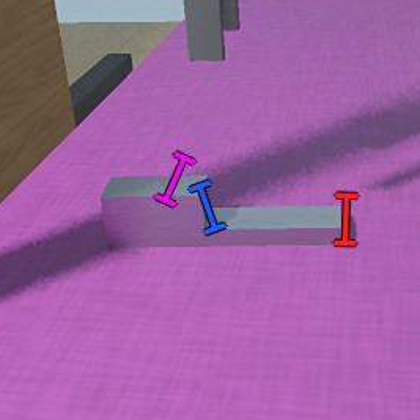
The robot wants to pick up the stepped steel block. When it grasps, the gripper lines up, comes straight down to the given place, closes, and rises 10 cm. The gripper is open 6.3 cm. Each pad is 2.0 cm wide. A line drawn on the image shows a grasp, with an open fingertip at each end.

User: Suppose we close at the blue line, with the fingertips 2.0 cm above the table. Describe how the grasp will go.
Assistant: It's held firmly, and lifts cleanly.
